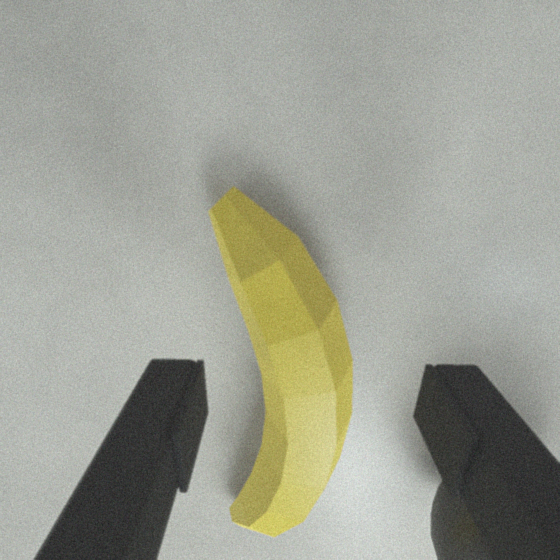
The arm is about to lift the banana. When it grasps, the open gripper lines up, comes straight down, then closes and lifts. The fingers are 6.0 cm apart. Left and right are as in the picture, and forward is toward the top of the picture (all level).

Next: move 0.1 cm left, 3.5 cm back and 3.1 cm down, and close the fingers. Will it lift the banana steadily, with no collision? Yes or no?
Yes

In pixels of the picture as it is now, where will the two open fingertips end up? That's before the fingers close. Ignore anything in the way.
(228, 399) and (373, 402)

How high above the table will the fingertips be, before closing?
0.5 cm
